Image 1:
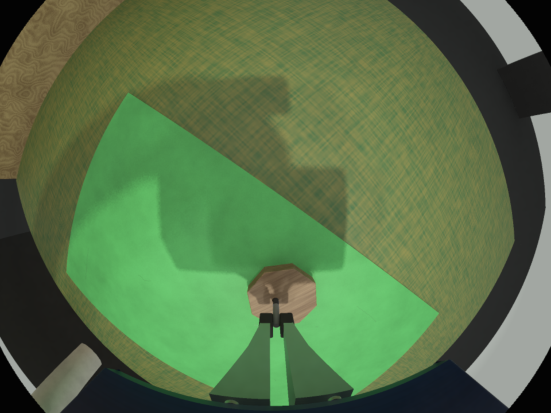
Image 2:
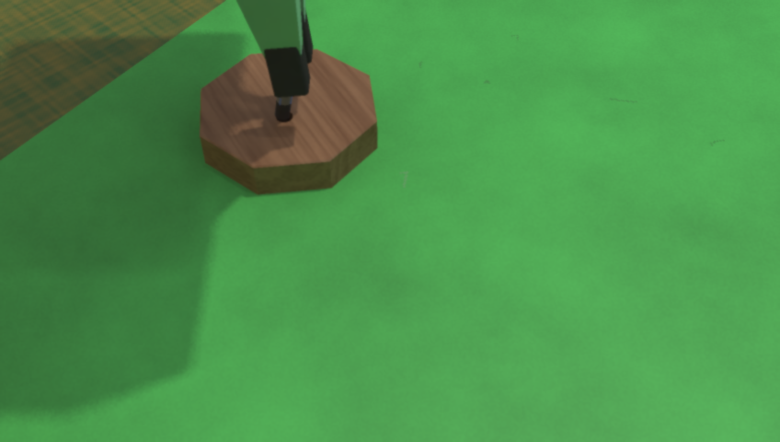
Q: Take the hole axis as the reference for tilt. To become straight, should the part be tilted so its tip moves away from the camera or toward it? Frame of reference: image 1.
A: It should be tilted so its tip moves away from the camera.
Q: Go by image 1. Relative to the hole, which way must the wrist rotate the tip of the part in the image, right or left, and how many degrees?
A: Left, 2 degrees
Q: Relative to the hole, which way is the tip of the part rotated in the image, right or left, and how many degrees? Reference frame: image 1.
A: Right, 2 degrees
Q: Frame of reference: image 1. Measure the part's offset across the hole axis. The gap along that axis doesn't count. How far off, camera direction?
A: 0.7 mm too close to the camera.
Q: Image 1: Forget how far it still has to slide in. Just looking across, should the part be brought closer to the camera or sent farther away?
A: farther away
